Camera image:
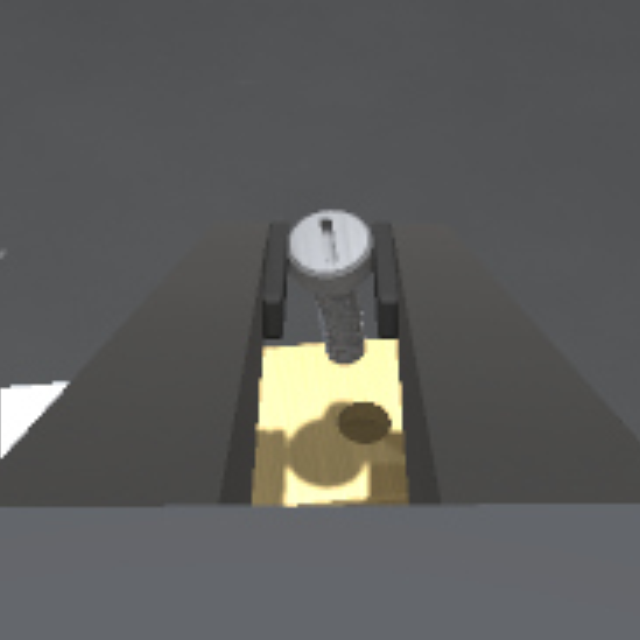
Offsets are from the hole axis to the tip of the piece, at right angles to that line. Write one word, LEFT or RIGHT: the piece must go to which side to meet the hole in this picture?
RIGHT
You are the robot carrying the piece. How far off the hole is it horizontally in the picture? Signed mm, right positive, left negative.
-2.7 mm
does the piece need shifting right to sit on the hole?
yes
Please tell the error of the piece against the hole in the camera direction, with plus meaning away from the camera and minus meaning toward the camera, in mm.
+3.2 mm
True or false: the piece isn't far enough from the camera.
False
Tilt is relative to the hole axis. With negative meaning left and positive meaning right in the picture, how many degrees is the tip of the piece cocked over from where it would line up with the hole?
7°
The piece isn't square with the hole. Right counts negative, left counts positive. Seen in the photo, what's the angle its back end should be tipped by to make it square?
-7°
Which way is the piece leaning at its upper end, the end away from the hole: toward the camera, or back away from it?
Toward the camera
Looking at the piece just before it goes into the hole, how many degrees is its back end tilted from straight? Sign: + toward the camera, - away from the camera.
+5°
